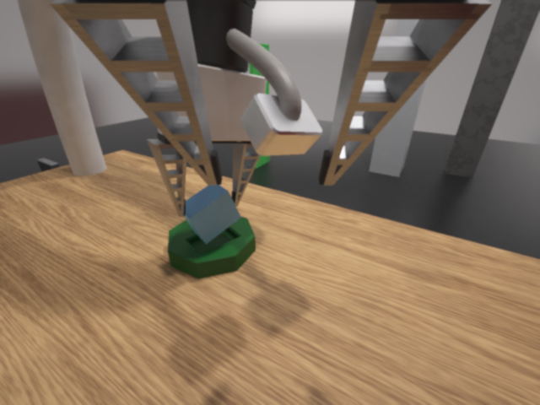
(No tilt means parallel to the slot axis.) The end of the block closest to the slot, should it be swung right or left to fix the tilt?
It should be swung left.
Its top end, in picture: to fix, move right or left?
right
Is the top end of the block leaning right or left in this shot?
Left.
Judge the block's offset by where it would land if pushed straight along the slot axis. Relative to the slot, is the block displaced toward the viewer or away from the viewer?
Away from the viewer
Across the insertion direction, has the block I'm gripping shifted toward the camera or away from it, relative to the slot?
It has shifted away from the camera.
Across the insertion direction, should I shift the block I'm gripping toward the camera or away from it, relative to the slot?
I should shift it toward the camera.
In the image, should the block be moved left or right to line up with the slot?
Left
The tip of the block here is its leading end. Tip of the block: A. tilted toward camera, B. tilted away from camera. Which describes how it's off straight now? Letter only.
B
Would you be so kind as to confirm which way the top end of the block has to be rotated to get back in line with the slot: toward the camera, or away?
Away
